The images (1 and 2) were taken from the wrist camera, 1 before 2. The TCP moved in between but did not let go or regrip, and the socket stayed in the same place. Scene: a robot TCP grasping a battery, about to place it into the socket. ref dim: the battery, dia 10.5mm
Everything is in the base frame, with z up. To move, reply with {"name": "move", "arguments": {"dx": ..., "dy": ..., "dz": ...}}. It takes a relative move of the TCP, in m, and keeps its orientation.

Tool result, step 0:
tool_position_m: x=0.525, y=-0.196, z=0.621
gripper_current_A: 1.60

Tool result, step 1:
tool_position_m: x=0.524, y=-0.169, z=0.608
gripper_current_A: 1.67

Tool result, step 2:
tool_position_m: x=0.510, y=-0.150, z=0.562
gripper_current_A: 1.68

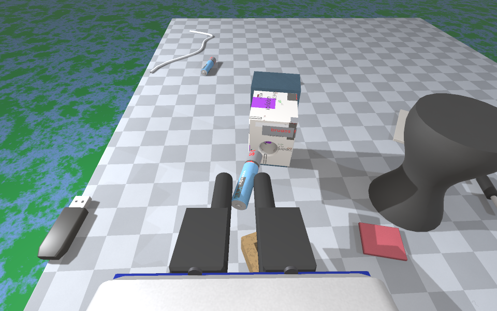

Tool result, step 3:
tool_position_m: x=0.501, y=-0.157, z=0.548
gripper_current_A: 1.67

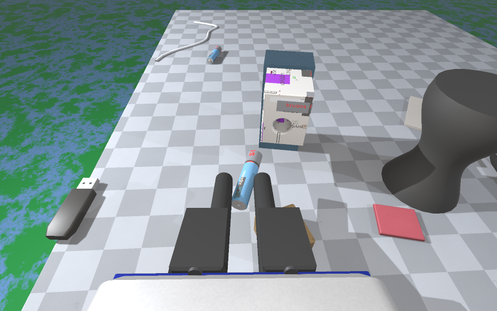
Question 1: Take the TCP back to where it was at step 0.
{"name": "move", "arguments": {"dx": 0.024, "dy": -0.039, "dz": 0.073}}

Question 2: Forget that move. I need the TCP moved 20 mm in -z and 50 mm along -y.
{"name": "move", "arguments": {"dx": 0.000, "dy": -0.050, "dz": -0.020}}
